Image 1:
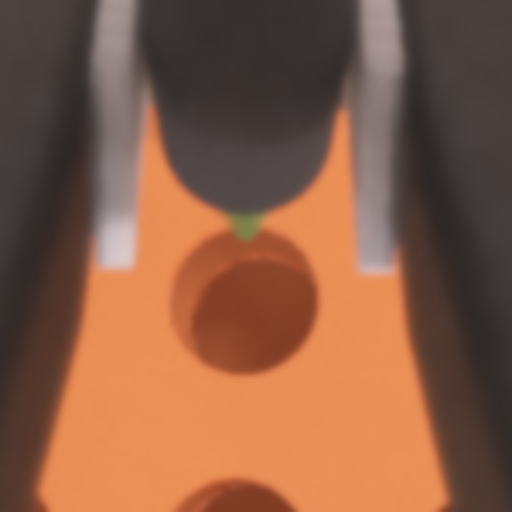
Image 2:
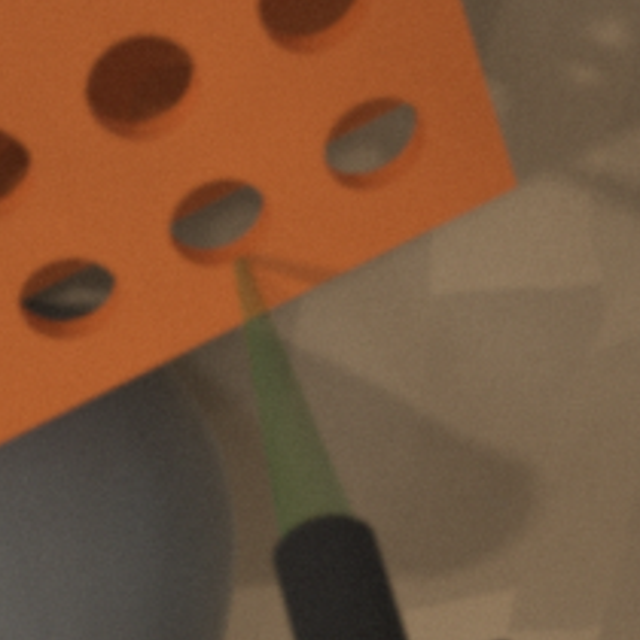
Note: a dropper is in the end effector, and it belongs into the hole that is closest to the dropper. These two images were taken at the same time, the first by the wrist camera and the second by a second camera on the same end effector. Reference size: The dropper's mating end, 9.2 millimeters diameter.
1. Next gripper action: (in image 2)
Tilt the dropper's rear end 3 deg to the right, pivoting on its tip. Move the dropper 5.7 mm nearer to the camera. Then push it straight in.
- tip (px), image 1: (245, 230)
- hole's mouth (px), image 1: (243, 298)
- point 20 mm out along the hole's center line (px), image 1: (227, 274)
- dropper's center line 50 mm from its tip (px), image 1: (246, 122)
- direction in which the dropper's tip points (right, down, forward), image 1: [0.03, 0.29, 0.96]
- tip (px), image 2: (240, 262)
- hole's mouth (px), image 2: (220, 224)
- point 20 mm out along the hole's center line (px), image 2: (259, 327)
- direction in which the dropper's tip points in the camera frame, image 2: [-0.24, -0.83, 0.51]
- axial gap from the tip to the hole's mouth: 1.5 mm
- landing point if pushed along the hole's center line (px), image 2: (237, 255)
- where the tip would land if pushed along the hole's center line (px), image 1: (246, 232)
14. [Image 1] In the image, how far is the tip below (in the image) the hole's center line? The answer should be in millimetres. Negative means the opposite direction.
-5.8
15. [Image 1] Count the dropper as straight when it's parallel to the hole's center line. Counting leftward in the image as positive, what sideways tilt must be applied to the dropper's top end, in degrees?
4°
